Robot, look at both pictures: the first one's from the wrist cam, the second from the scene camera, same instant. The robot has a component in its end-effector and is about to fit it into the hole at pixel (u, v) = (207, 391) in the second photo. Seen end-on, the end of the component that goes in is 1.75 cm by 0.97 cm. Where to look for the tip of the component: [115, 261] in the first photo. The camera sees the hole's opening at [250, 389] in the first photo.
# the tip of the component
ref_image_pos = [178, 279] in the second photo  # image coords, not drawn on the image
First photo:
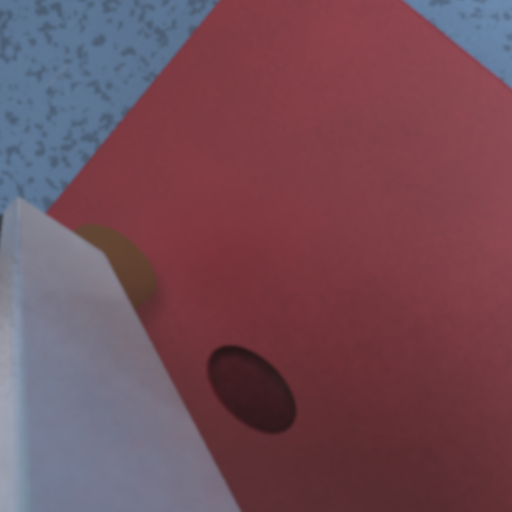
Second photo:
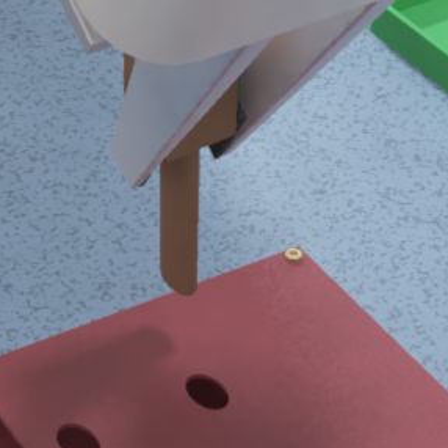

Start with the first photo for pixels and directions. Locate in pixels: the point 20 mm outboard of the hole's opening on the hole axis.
[217, 401]

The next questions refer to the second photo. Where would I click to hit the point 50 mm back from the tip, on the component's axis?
[179, 168]

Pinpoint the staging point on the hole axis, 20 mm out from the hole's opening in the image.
[205, 343]

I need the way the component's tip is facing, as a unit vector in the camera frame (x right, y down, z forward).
[-0.04, 0.55, 0.84]

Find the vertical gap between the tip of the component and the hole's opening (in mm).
24.5 mm

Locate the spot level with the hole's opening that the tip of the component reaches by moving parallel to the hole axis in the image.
[181, 338]

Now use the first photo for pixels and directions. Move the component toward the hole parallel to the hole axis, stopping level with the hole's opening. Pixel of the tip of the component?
[163, 259]

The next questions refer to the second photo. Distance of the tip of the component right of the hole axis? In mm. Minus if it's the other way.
-8.0

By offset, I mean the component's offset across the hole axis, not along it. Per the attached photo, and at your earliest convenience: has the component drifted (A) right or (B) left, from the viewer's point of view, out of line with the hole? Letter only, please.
B

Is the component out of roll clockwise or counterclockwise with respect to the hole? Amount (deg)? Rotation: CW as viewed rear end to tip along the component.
counterclockwise, 1 deg

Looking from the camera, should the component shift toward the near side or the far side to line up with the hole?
Near side

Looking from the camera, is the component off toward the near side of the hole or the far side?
Far side

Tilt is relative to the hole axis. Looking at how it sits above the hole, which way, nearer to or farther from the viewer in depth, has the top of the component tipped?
Toward the viewer

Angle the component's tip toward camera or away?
toward

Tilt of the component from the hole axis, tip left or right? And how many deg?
left, 2 deg

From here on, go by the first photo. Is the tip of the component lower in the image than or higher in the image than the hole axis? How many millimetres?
higher, 27.0 mm
